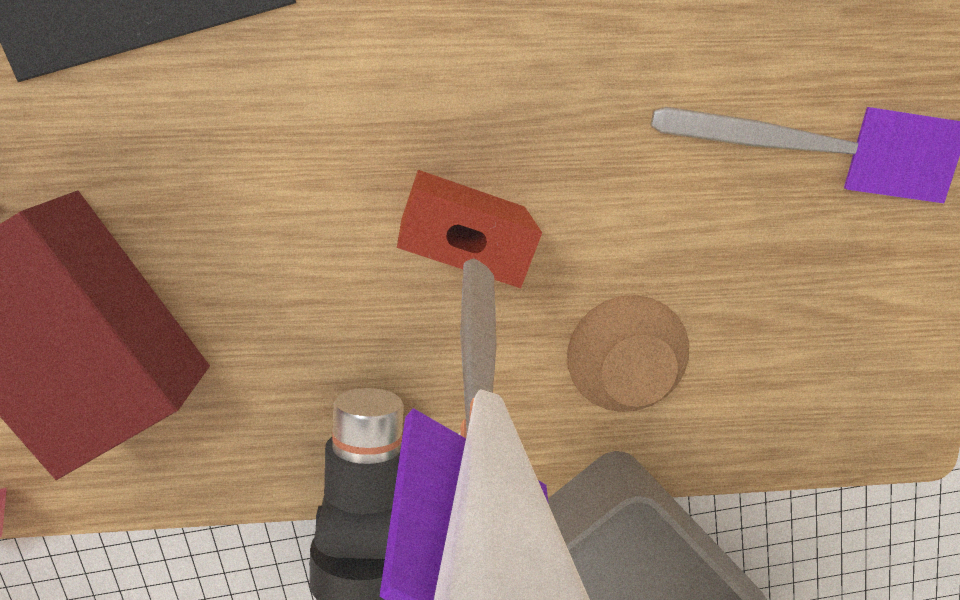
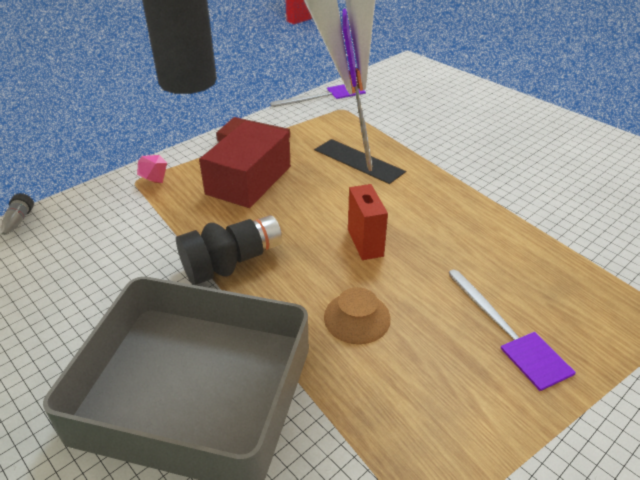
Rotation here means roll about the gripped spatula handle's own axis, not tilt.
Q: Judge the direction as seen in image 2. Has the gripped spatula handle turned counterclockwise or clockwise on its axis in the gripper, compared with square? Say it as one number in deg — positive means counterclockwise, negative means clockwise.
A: -16
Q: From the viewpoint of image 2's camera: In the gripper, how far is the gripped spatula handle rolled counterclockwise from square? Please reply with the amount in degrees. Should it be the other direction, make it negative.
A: -16
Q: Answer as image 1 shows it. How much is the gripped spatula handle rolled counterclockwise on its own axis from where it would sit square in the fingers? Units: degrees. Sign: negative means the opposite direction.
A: -16
